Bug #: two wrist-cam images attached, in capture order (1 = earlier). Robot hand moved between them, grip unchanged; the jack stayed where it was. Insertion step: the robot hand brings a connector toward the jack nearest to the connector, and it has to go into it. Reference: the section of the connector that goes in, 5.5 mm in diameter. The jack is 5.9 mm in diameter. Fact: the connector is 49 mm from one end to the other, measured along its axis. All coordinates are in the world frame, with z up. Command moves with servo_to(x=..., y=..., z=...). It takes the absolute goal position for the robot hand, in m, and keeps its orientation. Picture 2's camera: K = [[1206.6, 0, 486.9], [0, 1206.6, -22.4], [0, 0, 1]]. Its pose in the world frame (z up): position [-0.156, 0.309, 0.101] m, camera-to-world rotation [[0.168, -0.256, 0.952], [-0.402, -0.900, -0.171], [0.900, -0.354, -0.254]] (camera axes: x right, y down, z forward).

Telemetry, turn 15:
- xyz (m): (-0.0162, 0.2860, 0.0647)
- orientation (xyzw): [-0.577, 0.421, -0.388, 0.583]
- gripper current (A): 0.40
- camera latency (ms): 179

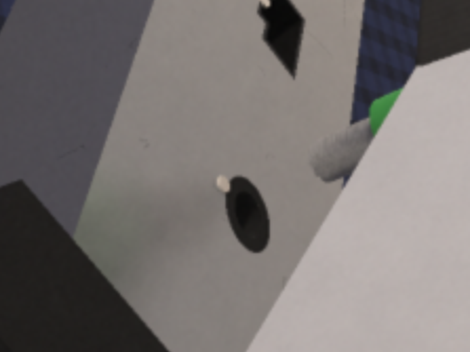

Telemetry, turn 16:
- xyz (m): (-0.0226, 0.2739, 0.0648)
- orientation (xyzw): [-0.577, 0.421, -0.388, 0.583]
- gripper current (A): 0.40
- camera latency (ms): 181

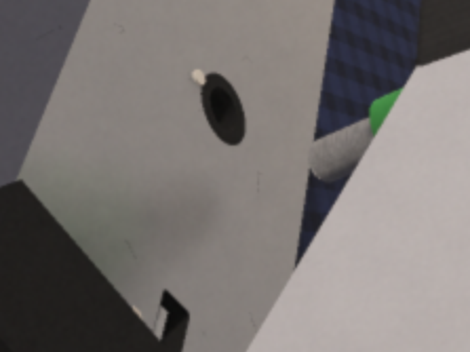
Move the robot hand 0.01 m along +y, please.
servo_to(x=-0.0226, y=0.2839, z=0.0648)
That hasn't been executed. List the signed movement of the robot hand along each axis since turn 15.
(-0.0064, -0.0121, 0.0001)
